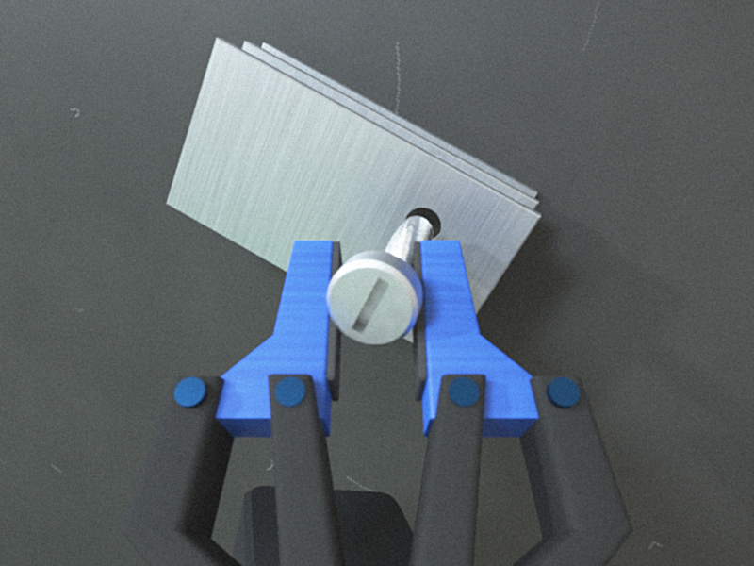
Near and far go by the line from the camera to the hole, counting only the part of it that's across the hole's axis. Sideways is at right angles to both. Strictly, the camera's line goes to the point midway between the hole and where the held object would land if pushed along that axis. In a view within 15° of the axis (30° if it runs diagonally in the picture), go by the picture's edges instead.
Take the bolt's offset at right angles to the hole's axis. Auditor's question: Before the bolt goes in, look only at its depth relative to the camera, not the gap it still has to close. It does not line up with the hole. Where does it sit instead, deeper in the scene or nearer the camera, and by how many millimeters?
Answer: Nearer the camera, 0.6 mm
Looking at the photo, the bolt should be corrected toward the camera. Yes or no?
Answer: No
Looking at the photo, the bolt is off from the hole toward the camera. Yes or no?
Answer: Yes
